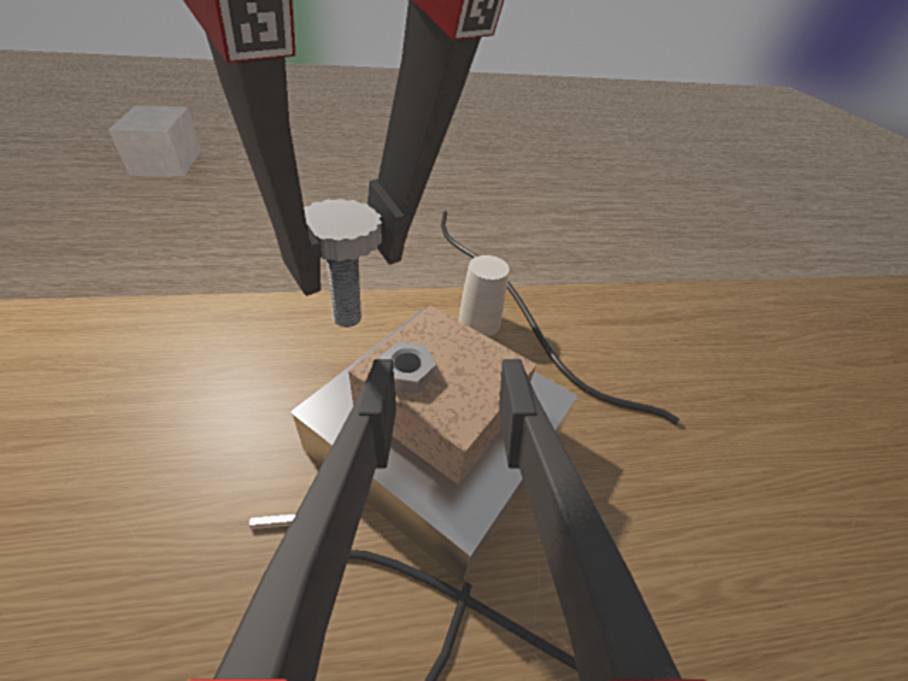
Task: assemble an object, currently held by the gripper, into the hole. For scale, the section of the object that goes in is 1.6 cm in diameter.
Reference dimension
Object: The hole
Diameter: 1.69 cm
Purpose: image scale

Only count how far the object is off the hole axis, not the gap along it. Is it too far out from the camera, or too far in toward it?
Too far out from the camera, 7 mm.
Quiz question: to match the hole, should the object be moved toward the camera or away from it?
Toward it
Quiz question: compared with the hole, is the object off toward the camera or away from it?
Away from it
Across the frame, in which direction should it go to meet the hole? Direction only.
right
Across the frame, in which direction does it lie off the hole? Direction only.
left
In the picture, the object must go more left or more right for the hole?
More right
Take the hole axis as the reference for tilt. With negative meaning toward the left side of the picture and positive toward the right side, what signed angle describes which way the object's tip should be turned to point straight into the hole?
+1.6°
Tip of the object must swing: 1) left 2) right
2
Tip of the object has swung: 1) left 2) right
1
